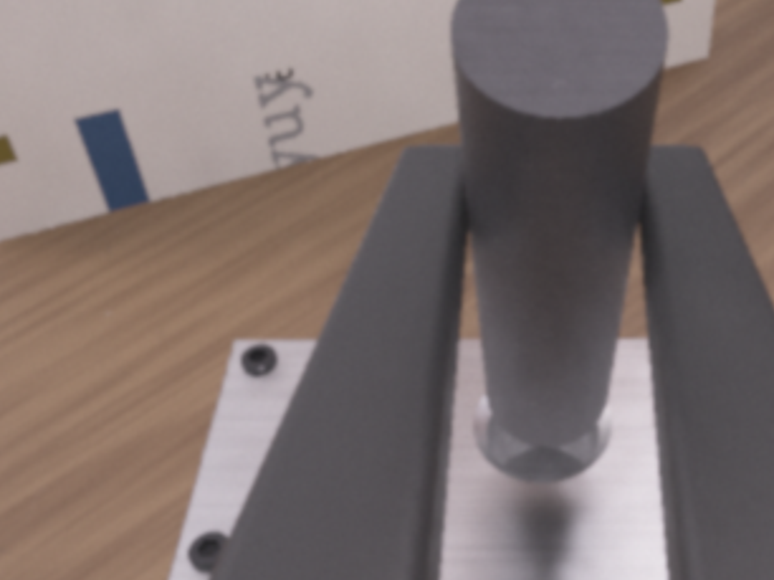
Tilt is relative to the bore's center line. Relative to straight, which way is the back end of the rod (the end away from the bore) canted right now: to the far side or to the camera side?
Camera side
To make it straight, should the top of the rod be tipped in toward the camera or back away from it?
It should be tipped 17 degrees back away from the camera.
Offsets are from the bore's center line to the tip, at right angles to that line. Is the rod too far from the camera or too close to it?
Too close to the camera, by 5 mm.
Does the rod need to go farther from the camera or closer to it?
Farther from the camera, by 5 mm.
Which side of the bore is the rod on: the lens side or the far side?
the lens side
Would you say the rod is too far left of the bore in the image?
No
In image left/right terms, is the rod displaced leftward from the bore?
No
